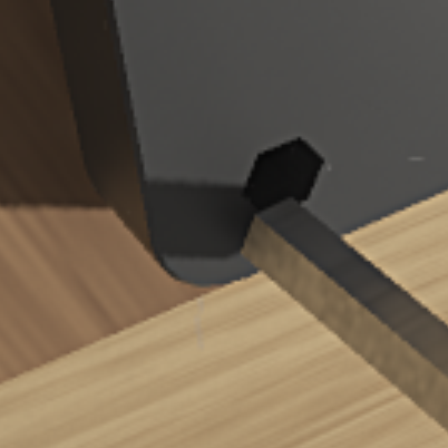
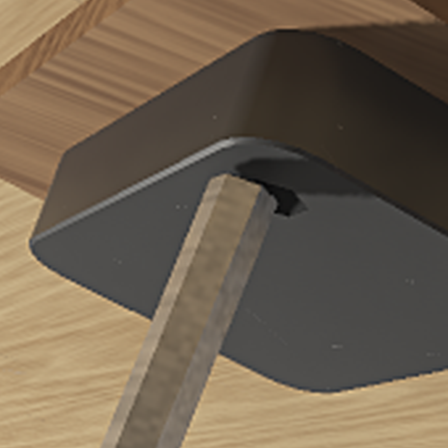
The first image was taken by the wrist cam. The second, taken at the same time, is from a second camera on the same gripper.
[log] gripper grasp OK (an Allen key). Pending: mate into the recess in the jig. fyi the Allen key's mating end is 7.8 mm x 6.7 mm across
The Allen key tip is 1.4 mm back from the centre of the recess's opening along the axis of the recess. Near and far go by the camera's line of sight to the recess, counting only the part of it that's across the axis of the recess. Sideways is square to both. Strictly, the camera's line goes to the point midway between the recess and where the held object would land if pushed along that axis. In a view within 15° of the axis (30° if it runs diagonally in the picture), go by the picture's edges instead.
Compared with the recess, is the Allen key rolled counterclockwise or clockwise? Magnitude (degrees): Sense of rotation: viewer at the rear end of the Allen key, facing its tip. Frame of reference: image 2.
0°
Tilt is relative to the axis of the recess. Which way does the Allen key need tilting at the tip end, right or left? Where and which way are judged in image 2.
Left
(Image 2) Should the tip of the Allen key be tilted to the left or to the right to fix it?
The tip should be tilted to the left.
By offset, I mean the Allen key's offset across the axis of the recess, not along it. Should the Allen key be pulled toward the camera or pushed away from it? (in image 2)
pushed
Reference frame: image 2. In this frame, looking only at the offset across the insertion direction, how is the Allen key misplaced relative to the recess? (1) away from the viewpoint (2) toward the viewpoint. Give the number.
2
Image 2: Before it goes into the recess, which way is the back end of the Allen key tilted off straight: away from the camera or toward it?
The back end is tilted 5° away from the camera.
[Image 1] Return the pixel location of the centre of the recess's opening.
(283, 177)
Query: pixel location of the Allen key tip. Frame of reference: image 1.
(273, 231)
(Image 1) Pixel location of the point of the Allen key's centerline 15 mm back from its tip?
(374, 316)
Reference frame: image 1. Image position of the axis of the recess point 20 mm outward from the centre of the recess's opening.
(399, 297)
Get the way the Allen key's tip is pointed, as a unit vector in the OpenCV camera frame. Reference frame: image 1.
[-0.70, -0.48, 0.53]
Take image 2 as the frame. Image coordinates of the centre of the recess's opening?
(272, 198)
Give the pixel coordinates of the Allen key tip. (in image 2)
(245, 187)
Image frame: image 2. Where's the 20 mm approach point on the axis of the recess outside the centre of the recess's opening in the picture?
(217, 362)
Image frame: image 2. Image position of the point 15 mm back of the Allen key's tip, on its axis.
(195, 312)
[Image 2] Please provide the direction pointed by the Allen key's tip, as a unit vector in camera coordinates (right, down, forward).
[0.36, -0.90, 0.24]
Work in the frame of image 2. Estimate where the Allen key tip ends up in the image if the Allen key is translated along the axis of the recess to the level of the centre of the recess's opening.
(249, 175)
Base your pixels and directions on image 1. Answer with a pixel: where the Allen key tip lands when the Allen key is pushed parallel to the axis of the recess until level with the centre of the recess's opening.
(266, 223)
